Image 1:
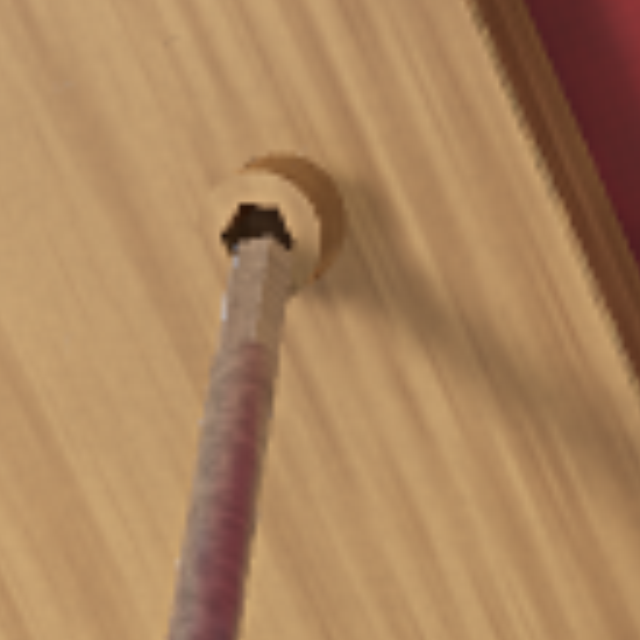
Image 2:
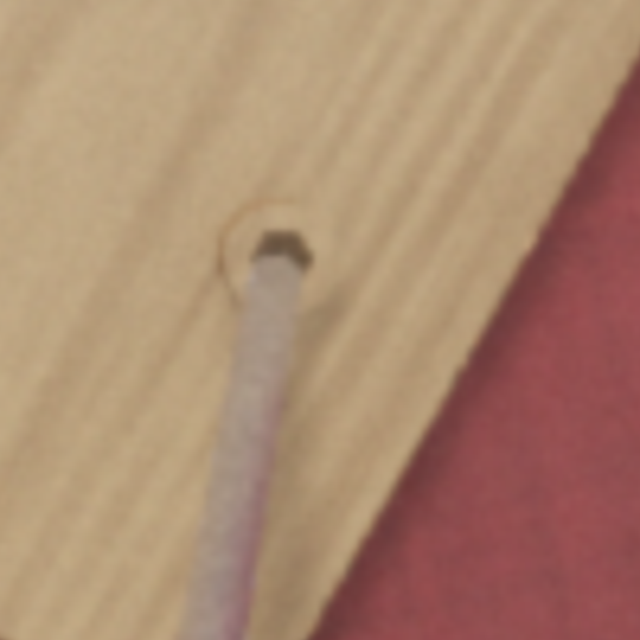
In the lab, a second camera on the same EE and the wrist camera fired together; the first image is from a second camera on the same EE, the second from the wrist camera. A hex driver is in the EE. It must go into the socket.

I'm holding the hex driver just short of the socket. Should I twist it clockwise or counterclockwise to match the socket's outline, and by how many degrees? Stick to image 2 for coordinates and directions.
Clockwise, 12.6 degrees.
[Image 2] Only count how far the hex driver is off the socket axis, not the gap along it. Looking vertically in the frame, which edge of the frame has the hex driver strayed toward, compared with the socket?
The bottom edge
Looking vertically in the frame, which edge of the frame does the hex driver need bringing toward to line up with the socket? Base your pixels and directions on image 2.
The top edge
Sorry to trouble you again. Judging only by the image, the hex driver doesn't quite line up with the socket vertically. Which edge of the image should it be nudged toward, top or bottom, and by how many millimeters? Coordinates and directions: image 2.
Top, 1.0 mm
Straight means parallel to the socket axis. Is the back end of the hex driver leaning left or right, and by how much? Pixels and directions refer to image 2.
Left, 11.0°
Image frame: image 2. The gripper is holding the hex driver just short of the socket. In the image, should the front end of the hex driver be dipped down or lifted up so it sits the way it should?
down
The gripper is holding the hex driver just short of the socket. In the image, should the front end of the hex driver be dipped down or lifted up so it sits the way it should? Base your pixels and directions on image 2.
down
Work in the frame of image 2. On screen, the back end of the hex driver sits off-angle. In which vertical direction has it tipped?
Down
